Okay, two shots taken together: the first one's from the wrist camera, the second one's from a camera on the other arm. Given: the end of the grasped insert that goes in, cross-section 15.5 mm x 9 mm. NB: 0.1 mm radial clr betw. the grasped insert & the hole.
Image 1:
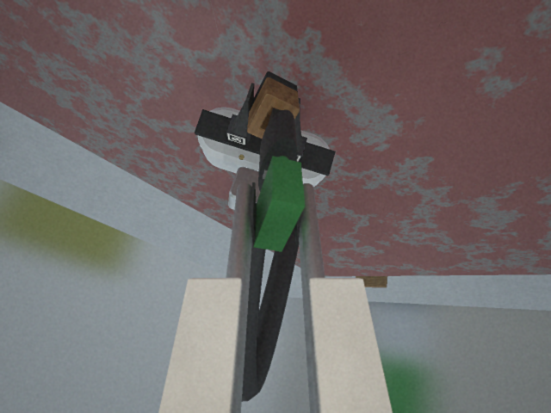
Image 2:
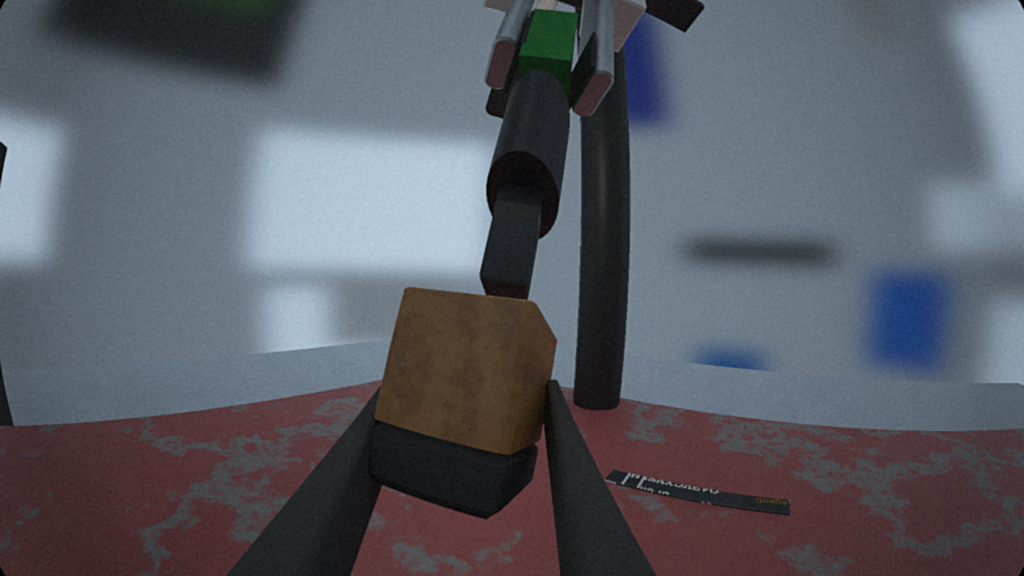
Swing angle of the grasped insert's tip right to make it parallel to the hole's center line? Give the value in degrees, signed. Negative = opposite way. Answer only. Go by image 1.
0
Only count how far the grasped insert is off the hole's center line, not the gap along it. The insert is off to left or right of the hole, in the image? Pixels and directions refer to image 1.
Right
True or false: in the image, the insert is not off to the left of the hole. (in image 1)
True
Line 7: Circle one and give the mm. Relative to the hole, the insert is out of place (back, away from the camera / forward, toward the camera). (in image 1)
Forward, toward the camera, 3.9 mm
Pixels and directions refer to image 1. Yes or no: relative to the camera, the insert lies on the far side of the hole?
No
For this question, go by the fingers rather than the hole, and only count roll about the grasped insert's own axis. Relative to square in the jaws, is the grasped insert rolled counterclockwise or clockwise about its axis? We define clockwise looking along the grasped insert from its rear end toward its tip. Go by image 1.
clockwise
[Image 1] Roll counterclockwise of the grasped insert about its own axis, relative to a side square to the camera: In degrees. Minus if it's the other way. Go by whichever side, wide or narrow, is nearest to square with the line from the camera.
-16
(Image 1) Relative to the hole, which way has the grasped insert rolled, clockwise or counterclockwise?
counterclockwise
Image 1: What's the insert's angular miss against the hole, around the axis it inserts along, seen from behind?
11 degrees counterclockwise
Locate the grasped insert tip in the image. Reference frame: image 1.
[276, 120]
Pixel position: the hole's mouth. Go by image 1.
[272, 121]
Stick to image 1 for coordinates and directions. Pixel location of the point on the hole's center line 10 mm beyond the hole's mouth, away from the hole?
[272, 130]
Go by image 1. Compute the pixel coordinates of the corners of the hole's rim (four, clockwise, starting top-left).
[271, 107], [285, 114], [273, 134], [260, 128]
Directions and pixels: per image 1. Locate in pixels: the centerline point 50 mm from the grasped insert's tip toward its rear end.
[277, 177]
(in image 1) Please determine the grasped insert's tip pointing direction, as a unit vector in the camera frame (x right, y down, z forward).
[0.00, -0.72, 0.69]
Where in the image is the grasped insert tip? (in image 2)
[504, 293]
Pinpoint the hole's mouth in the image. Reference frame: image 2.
[490, 316]
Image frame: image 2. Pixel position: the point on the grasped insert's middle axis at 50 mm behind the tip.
[540, 113]
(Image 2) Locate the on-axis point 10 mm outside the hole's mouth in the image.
[500, 267]
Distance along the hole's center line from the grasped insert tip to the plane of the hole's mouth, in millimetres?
6.1 mm
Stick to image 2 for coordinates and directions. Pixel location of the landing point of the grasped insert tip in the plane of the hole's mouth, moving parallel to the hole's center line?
[499, 322]
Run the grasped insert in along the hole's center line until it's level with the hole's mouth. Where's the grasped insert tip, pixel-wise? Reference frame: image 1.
[276, 115]
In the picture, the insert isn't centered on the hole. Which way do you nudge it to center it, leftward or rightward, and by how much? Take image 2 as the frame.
Leftward, 1.8 mm
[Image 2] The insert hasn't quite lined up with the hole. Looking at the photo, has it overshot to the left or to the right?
It has overshot to the right.
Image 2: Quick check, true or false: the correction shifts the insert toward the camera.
True
